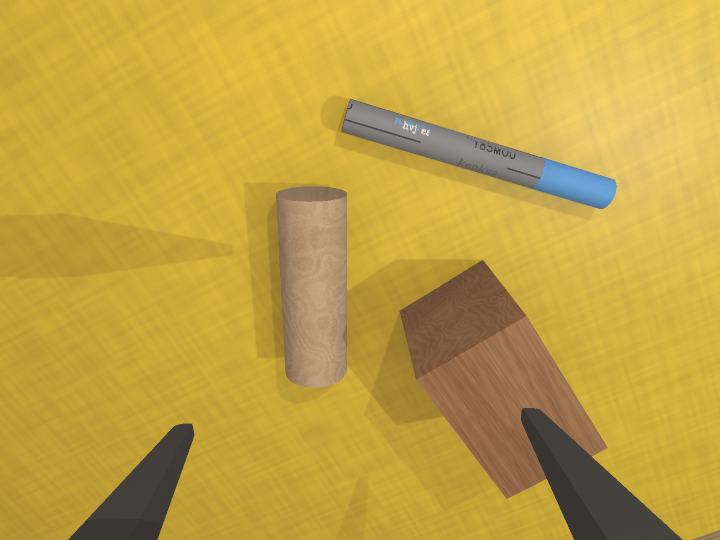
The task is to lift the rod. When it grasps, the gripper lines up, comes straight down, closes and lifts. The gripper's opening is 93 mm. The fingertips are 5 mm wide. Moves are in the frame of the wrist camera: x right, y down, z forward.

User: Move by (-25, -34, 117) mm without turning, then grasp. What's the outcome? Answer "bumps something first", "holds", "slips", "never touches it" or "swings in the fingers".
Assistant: holds
